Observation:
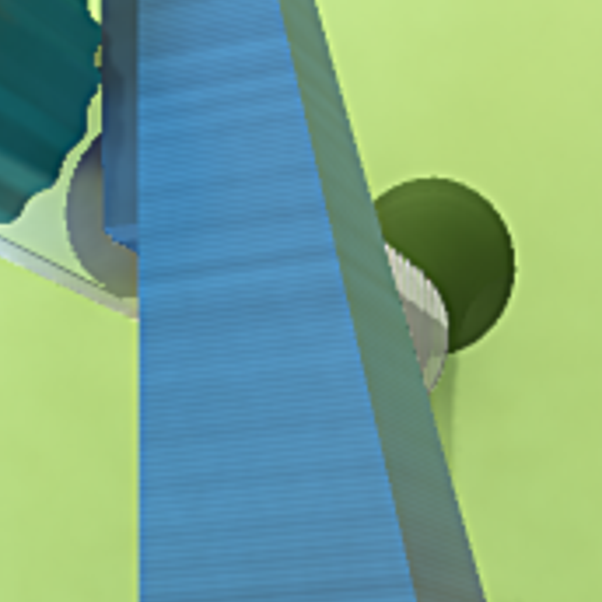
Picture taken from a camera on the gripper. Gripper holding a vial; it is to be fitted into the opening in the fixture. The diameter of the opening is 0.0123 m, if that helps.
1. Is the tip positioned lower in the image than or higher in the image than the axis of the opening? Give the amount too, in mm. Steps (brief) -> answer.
Tip at [371, 338], opening at [429, 265]
Gap along the axis ≈ 1.4 mm
Pushed straight in, it lands at [377, 342]
Its miss has a component of 72.3 px down in the image
Scale that way ≈ 14.84 px/mm
Offset = 72.3 / 14.84 = 4.9 mm
Answer: lower, 4.9 mm
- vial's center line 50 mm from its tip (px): [55, 142]
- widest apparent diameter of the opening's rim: 179 px
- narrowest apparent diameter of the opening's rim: 168 px
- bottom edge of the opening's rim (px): [436, 356]
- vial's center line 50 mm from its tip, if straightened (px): [55, 142]
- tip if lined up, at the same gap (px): [423, 260]
